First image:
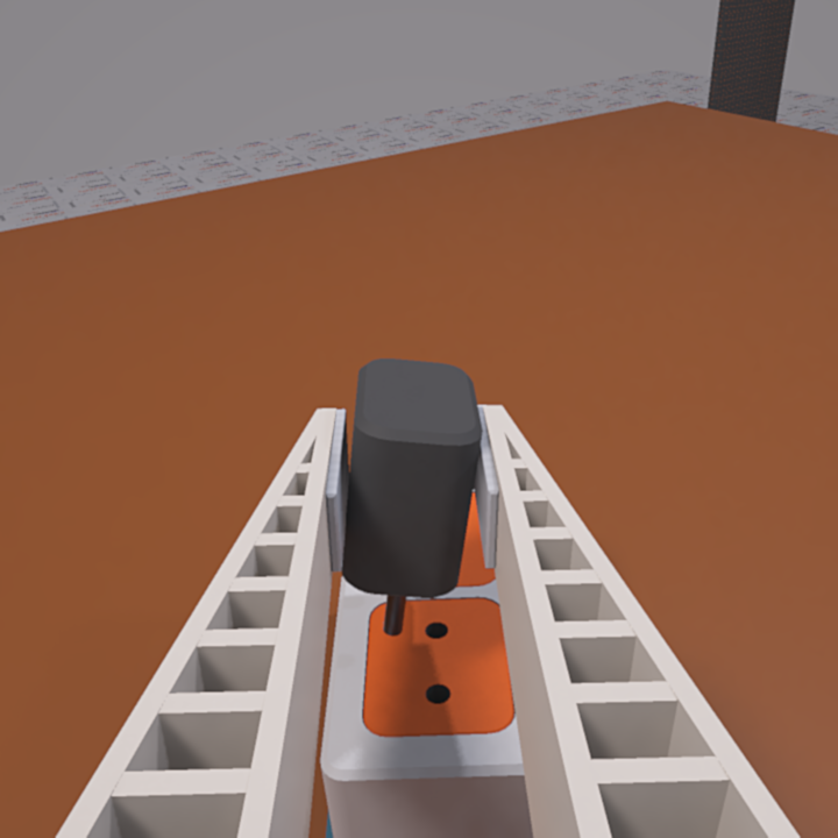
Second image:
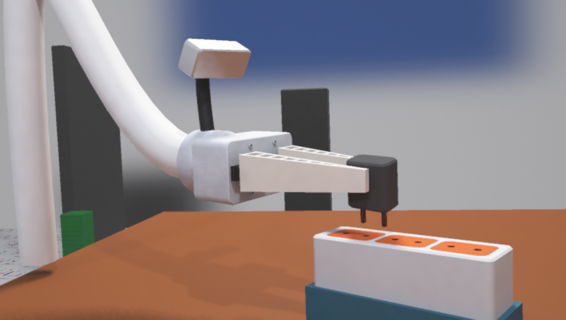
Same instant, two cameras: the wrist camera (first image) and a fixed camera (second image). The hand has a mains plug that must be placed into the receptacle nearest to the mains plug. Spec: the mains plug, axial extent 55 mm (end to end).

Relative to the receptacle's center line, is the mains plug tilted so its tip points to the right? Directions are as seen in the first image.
no
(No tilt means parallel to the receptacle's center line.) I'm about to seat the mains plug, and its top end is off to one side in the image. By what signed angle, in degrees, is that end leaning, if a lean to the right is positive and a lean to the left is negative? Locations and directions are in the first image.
10°
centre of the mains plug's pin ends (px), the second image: (373, 224)
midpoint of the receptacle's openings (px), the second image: (356, 234)
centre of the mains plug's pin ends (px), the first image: (392, 604)
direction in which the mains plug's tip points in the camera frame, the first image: [-0.11, 0.89, 0.44]
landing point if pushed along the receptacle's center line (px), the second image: (374, 233)
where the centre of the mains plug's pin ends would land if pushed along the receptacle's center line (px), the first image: (394, 627)
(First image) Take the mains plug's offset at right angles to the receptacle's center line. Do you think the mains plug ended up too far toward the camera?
No
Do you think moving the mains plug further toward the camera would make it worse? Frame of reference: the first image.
No
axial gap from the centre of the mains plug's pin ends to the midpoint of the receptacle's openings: 7.6 mm
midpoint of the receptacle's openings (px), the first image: (437, 660)
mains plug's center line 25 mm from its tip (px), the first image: (403, 514)
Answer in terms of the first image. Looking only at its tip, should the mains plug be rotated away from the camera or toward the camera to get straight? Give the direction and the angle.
Away from the camera, 4°
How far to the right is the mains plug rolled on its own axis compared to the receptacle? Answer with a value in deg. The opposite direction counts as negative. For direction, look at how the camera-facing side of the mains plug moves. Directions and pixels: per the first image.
+1
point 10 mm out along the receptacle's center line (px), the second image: (355, 222)
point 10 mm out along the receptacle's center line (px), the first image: (435, 628)
